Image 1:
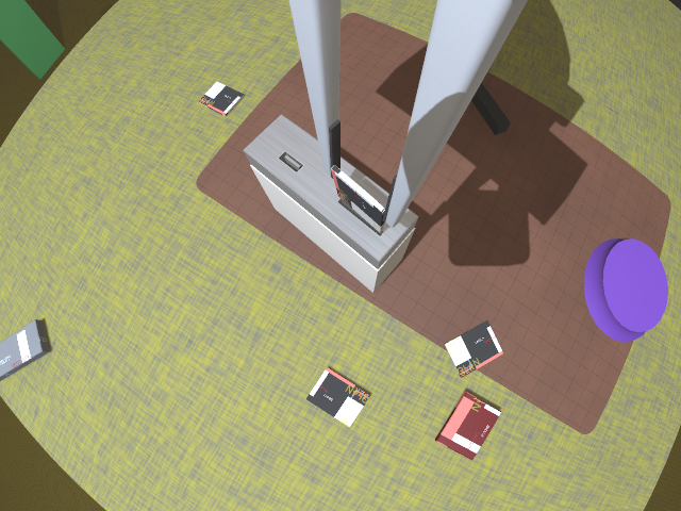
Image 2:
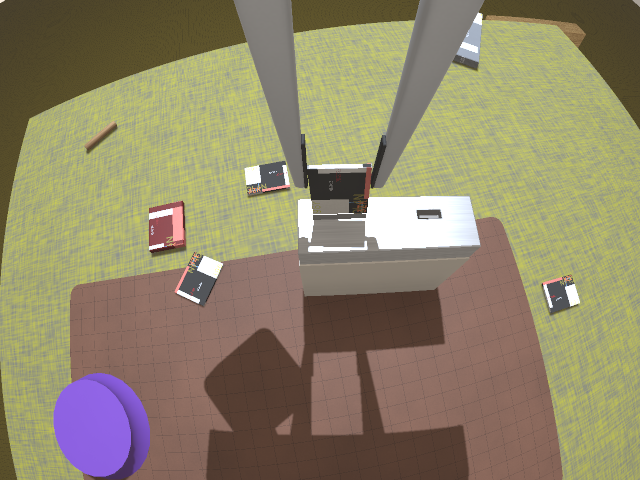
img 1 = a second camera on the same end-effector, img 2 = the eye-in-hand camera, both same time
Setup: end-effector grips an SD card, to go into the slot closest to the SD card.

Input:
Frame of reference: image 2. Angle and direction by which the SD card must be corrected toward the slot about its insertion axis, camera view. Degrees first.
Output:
2° counterclockwise

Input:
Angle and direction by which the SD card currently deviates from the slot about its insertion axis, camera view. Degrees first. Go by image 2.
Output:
2° clockwise

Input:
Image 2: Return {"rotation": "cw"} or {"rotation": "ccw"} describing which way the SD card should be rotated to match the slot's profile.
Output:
{"rotation": "ccw"}

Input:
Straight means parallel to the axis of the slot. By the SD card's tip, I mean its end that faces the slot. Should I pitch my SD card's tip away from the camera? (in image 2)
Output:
Yes.

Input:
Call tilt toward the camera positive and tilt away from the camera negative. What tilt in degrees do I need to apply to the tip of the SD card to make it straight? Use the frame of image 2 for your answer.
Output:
-5°

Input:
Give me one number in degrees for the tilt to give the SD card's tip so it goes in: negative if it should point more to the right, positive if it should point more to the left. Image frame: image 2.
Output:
+3°
